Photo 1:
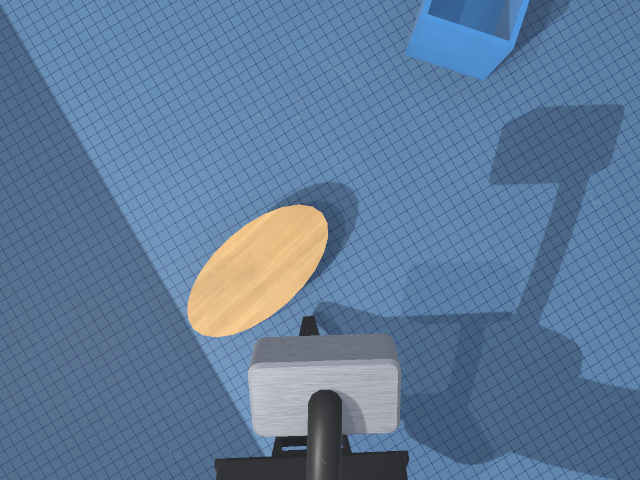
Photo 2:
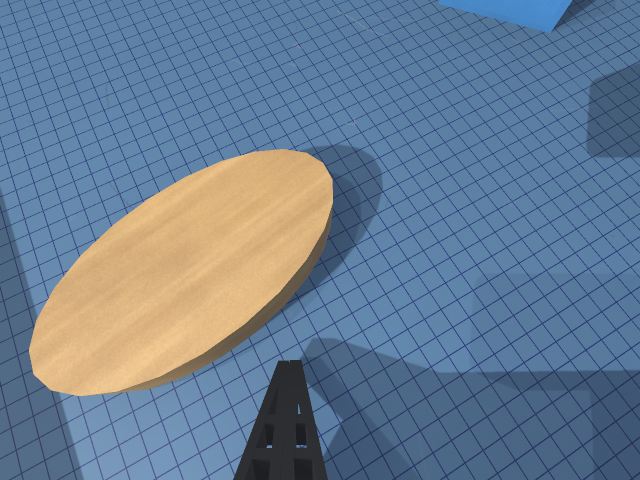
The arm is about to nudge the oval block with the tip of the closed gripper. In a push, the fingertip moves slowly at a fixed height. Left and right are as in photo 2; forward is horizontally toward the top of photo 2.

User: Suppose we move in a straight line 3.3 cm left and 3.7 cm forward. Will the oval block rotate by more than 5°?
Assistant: No.

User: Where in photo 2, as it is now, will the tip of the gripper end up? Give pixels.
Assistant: (210, 272)
